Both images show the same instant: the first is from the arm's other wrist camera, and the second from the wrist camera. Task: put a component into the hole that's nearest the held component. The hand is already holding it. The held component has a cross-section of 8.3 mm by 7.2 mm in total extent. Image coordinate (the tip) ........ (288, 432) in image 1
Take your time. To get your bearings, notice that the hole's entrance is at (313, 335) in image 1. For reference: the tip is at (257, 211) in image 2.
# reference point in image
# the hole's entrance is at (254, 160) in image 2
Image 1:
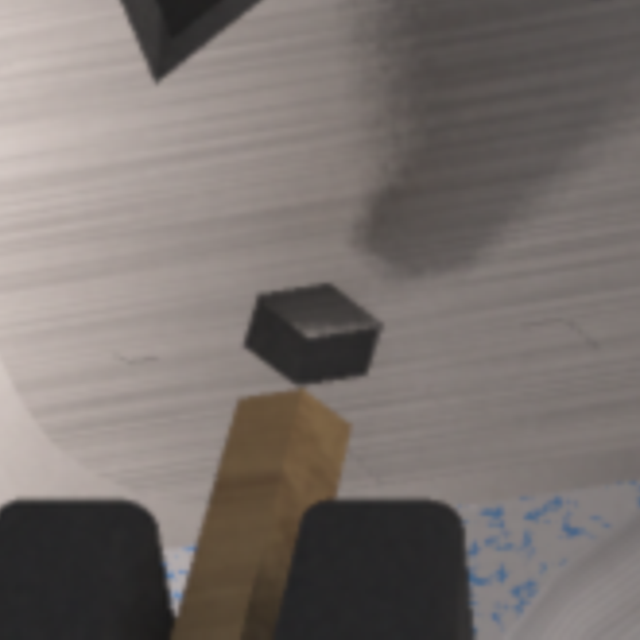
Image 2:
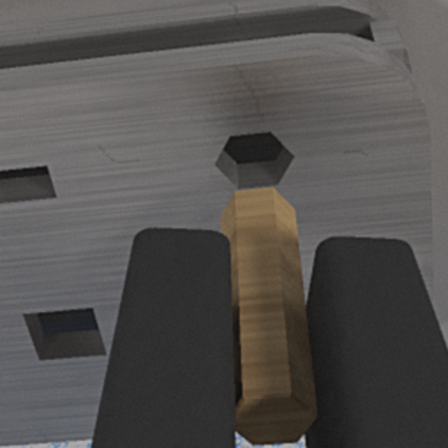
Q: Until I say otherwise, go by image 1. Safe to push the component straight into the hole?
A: Yes. It's lined up and straight, so push it straight in.
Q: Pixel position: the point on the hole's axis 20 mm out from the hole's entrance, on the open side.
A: (252, 581)
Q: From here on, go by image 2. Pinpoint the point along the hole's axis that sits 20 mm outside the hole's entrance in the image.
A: (262, 291)
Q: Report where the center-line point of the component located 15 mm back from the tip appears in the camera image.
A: (264, 321)
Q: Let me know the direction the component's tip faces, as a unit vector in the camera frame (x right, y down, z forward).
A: [0.02, -0.53, 0.85]
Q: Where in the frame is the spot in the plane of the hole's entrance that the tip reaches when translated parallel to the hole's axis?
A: (254, 161)
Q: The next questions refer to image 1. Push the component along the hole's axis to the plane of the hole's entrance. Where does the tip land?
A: (312, 334)
